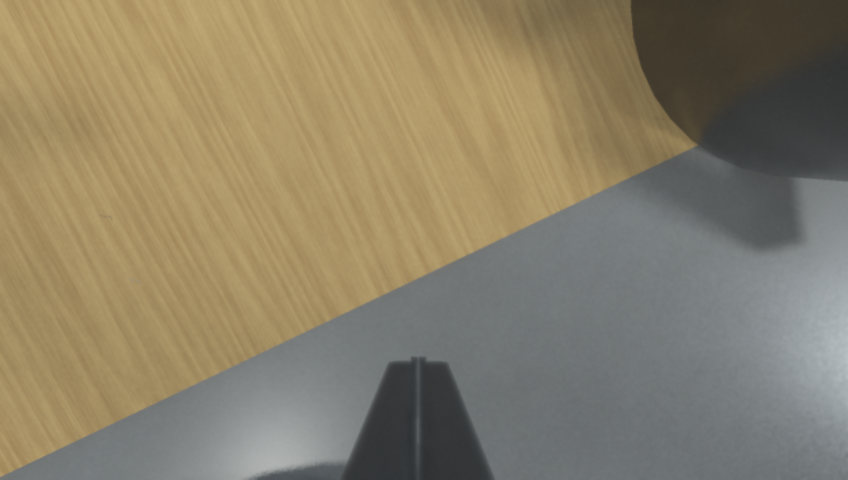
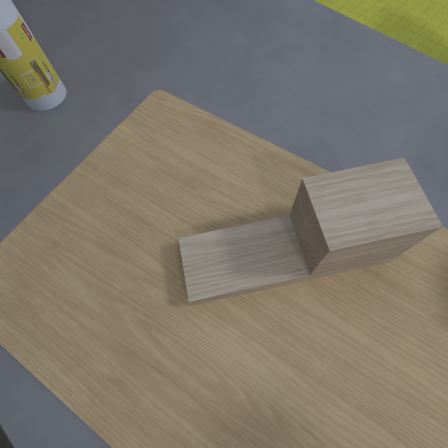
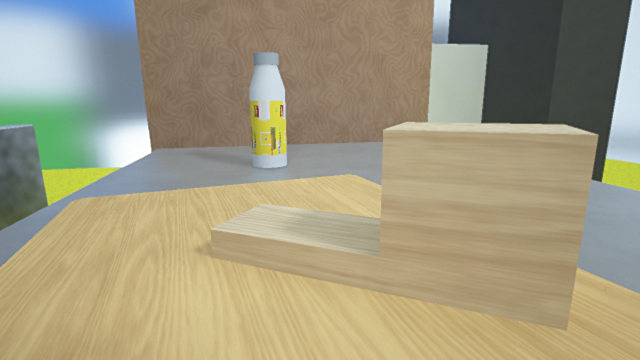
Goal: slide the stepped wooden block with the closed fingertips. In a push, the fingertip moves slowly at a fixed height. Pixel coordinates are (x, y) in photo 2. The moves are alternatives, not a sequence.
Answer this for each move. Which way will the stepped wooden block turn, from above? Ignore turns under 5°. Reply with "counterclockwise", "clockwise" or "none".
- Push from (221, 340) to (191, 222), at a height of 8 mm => clockwise
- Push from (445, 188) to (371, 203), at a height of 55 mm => none
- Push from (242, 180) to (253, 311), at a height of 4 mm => counterclockwise
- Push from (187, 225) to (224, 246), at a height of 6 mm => counterclockwise
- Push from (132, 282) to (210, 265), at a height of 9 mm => none
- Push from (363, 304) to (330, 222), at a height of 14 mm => counterclockwise
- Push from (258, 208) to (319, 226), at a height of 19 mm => clockwise
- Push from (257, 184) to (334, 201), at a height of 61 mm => clockwise
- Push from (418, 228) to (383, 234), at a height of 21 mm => none
